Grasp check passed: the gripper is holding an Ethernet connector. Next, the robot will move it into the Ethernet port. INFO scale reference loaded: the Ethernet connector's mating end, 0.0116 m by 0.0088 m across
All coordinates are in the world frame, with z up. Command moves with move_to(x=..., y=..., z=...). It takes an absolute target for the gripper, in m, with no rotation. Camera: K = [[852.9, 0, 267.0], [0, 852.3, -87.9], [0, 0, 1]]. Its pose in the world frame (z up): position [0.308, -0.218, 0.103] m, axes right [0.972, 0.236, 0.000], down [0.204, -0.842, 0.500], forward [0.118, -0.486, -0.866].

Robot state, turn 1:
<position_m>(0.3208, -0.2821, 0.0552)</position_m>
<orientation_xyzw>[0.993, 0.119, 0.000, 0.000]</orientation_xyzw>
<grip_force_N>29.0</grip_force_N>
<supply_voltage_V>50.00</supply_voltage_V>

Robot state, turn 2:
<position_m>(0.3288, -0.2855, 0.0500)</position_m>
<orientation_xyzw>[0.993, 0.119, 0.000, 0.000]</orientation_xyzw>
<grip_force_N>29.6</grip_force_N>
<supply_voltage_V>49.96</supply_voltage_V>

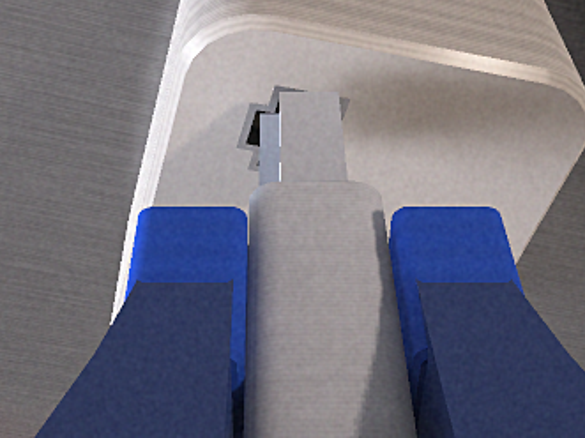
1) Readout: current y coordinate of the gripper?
-0.2855 m
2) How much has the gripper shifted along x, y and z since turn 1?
(0.0080, -0.0034, -0.0052)
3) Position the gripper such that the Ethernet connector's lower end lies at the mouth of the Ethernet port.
move_to(x=0.3290, y=-0.2902, z=0.0464)
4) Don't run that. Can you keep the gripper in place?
move_to(x=0.3288, y=-0.2855, z=0.0500)
